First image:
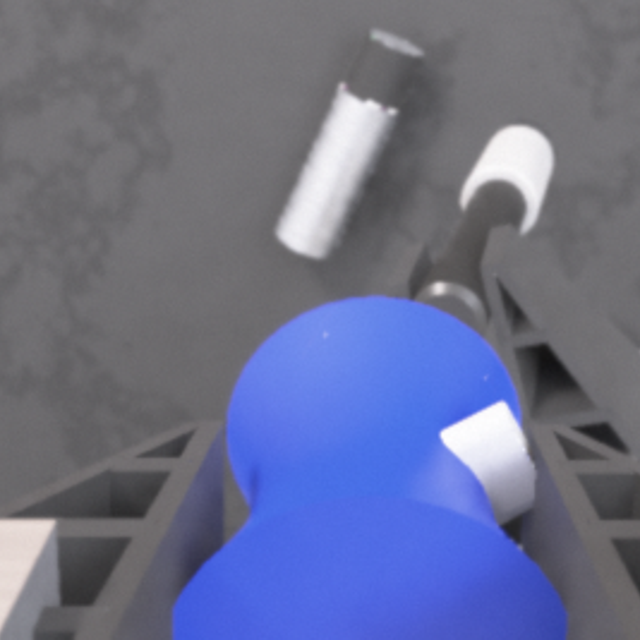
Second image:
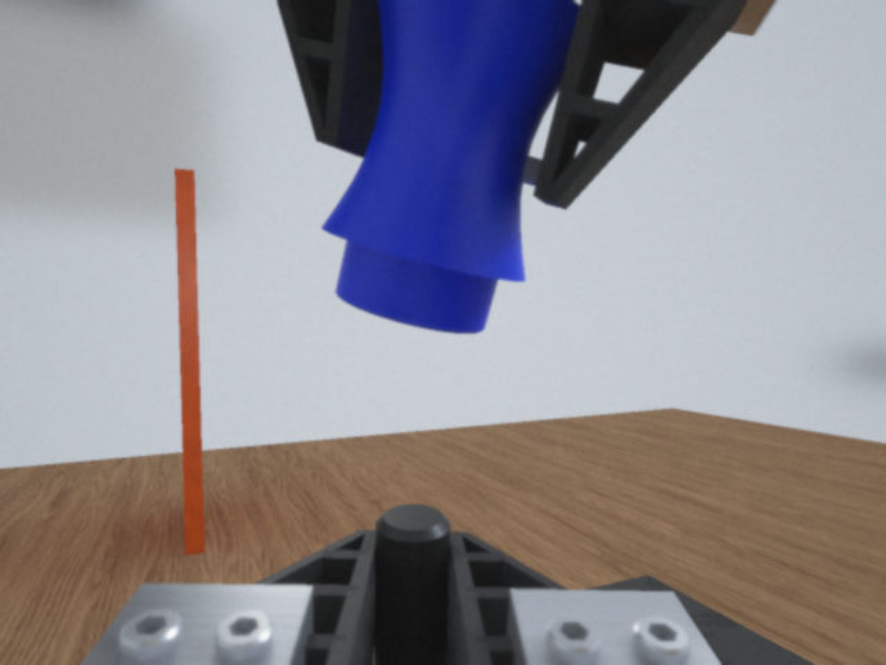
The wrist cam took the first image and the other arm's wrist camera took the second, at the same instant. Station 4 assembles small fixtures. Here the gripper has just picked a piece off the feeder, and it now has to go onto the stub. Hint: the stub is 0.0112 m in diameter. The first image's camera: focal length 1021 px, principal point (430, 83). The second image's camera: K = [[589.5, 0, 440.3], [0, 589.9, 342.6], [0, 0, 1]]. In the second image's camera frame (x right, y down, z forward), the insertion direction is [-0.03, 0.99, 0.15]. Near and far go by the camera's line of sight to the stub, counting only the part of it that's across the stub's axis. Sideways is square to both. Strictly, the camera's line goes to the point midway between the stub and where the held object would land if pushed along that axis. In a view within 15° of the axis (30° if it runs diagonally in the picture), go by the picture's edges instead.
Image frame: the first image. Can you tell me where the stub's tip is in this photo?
(446, 323)
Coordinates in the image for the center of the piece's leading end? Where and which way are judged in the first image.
(376, 393)
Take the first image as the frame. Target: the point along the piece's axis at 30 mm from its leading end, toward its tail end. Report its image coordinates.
(371, 574)
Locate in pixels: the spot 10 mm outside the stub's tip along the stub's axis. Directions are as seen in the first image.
(432, 354)
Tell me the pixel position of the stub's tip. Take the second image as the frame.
(413, 516)
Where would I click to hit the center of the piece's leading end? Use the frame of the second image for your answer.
(410, 310)
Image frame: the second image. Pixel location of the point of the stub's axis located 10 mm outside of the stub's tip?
(414, 451)
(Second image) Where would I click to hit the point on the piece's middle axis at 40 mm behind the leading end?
(481, 24)
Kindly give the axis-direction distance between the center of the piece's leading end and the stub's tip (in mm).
30.1 mm
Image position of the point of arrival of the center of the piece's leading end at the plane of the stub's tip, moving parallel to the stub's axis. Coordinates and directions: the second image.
(407, 501)
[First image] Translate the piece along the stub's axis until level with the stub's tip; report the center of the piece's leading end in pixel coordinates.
(429, 290)
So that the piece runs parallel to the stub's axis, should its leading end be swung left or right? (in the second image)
Right
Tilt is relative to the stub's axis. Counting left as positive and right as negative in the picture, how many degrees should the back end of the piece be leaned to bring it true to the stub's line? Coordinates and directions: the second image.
13°
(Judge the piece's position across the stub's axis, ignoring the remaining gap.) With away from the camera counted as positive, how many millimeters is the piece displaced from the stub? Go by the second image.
5.1 mm
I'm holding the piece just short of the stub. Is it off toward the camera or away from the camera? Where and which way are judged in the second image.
It's off away from the camera.
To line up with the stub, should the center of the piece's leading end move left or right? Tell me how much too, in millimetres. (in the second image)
Right, 1.0 mm
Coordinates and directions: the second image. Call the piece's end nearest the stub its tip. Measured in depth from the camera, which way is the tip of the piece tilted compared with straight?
Away from the camera
